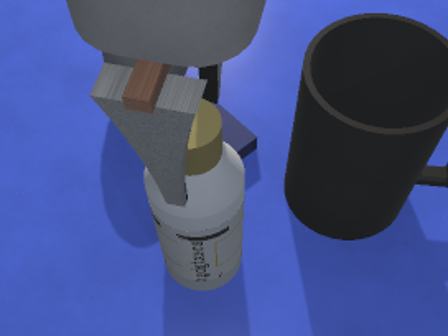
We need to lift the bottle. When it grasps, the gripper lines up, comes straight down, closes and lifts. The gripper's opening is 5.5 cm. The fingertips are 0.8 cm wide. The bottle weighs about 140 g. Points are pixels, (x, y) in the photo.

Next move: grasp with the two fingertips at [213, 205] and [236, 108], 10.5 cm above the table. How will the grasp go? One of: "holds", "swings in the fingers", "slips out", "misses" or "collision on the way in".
slips out
